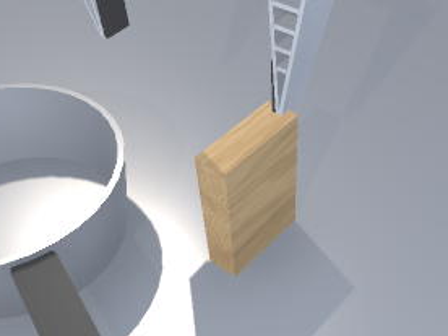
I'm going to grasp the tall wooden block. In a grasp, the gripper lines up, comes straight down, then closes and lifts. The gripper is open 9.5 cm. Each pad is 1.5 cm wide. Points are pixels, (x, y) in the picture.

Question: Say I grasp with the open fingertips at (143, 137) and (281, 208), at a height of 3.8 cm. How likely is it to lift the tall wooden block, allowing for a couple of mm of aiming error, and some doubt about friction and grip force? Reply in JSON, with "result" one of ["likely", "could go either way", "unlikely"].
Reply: {"result": "likely"}
